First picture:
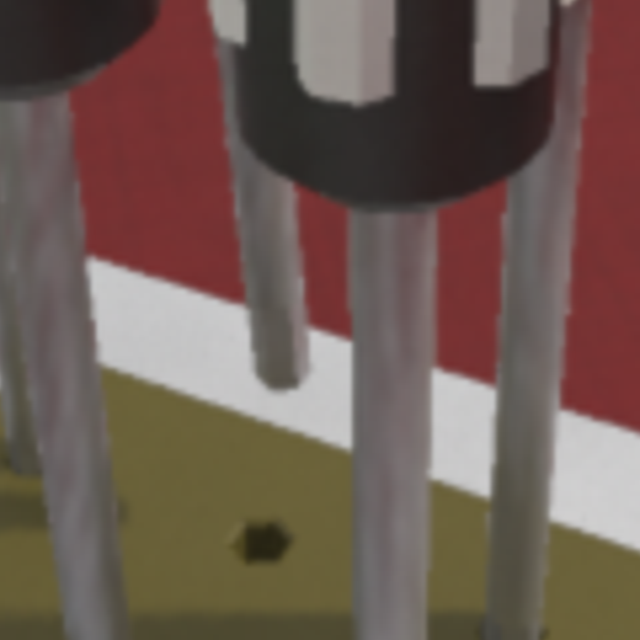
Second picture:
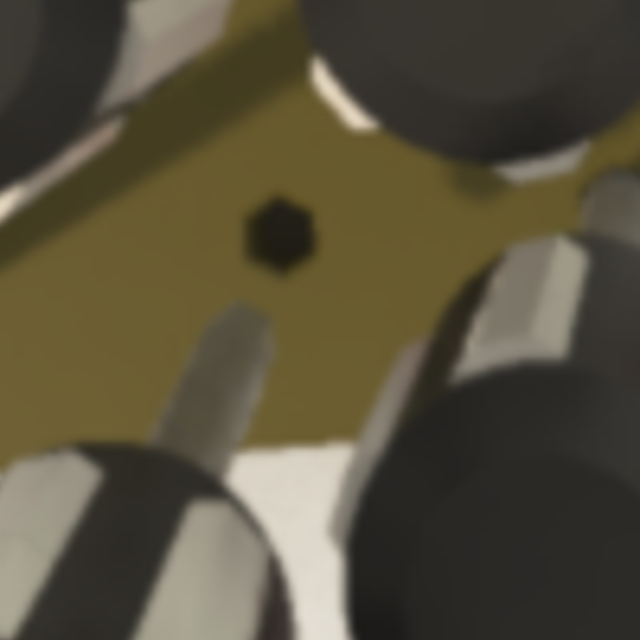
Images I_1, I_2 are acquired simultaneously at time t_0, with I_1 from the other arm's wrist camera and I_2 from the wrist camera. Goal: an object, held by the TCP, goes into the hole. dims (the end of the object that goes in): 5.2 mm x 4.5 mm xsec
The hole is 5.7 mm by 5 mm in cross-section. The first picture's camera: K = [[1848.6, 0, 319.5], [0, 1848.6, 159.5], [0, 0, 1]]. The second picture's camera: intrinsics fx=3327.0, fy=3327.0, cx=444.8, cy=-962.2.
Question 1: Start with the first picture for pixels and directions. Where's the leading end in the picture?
[283, 377]
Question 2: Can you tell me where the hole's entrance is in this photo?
[260, 539]
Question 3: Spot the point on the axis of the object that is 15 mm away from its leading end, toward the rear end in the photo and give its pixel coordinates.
[269, 246]
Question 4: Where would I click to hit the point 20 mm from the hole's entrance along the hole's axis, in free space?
[252, 386]
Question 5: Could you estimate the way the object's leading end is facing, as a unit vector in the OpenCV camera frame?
[0.07, 0.82, 0.57]
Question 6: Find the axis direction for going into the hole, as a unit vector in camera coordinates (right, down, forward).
[0.02, 0.81, 0.59]
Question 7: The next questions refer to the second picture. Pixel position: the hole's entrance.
[282, 235]
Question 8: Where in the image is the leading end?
[241, 337]
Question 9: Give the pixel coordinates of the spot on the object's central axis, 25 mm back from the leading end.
[209, 408]
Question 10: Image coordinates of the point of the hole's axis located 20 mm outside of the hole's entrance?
[246, 279]
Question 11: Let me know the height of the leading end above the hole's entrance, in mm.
18.1
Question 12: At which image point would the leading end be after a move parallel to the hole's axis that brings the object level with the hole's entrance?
[274, 293]
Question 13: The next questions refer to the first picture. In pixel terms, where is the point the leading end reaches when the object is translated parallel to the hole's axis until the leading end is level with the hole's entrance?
[288, 514]
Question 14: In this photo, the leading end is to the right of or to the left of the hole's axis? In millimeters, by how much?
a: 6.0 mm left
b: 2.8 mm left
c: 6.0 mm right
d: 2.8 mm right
d
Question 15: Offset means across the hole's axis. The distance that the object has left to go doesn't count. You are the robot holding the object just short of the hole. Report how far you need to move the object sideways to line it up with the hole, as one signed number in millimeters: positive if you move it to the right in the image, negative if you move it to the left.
-2.8 mm
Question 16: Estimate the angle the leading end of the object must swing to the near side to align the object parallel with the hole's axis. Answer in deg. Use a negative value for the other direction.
-2
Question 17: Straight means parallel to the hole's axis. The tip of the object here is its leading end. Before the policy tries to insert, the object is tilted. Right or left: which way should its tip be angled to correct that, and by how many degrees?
Left, 3 degrees
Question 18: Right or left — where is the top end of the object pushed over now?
It is pushed over to the left.
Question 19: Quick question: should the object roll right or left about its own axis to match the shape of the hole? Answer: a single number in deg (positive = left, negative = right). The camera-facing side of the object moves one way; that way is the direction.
0
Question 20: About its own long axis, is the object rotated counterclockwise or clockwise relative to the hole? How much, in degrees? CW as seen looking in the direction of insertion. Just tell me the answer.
0 degrees
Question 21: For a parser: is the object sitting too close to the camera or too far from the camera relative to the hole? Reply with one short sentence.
It is too far from the camera.
